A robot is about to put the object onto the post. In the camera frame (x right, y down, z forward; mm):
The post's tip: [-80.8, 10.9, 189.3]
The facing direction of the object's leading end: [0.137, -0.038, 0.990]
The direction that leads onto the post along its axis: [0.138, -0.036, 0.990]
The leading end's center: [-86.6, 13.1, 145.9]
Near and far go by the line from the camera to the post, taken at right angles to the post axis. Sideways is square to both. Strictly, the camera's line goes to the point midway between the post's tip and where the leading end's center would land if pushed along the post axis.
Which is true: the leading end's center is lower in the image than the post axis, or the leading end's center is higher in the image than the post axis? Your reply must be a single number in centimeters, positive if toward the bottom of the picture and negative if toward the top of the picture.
0.08

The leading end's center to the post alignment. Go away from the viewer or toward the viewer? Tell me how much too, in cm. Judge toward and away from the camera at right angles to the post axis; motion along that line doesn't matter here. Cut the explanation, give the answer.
away, 0.02 cm

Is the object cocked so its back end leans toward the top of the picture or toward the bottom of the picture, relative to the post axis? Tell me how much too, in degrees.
0°
